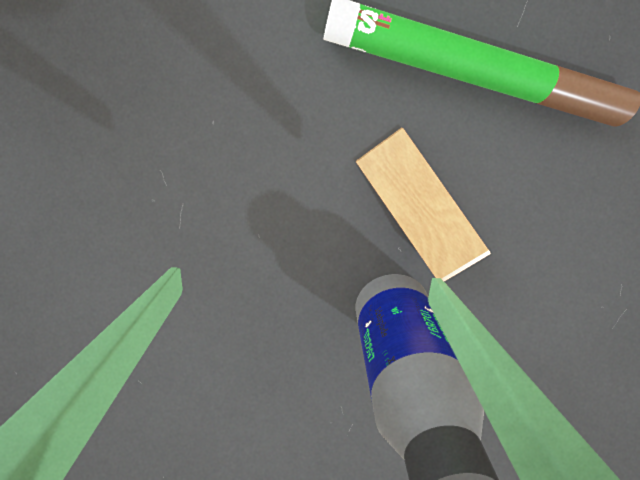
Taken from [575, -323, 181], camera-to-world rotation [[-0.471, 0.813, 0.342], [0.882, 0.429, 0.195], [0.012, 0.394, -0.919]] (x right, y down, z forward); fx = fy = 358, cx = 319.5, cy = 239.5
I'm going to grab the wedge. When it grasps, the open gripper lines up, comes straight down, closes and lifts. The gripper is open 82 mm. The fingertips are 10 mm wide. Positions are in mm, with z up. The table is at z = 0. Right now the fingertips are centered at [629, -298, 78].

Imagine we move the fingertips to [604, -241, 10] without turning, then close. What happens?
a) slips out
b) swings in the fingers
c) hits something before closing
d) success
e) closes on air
d

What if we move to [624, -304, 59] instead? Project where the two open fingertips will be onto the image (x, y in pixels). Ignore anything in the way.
[187, 235] and [408, 244]

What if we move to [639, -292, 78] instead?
[188, 309] and [427, 318]
